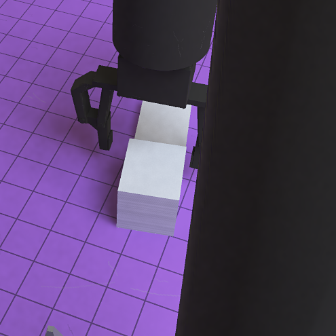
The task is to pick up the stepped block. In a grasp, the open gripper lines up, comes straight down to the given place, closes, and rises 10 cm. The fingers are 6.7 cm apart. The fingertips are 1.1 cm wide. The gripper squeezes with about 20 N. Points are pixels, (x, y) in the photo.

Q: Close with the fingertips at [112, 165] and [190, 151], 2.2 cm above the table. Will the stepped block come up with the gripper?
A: No
